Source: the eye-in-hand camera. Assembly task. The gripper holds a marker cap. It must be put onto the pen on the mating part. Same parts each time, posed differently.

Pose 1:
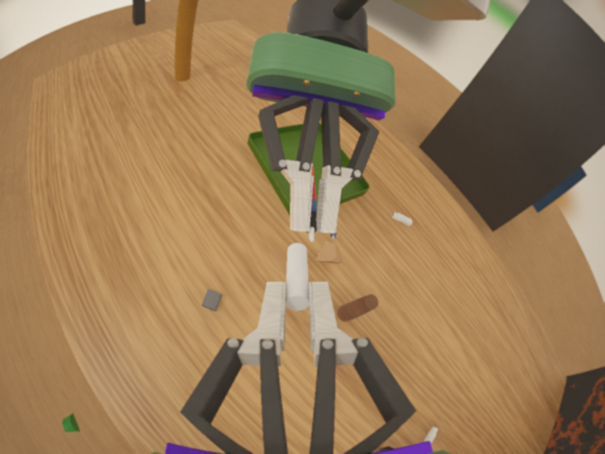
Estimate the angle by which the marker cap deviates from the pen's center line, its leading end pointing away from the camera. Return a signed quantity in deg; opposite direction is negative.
8
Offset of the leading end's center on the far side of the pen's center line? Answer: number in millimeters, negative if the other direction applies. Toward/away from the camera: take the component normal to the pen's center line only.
7
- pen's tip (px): (311, 240)

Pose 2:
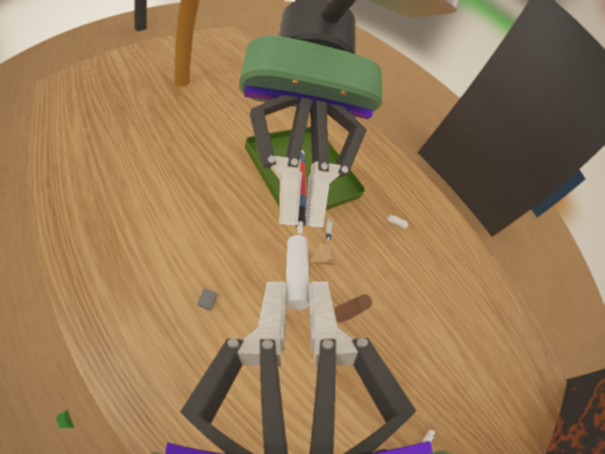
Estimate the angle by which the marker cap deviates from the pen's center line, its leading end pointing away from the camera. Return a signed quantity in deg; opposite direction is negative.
-7
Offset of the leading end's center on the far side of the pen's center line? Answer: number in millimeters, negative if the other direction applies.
0
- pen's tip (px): (300, 233)

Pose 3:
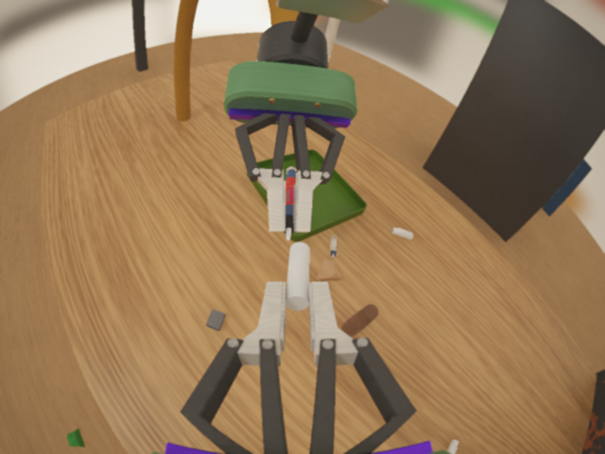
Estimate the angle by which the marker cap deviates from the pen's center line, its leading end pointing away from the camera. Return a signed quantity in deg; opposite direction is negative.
-2
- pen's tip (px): (288, 238)
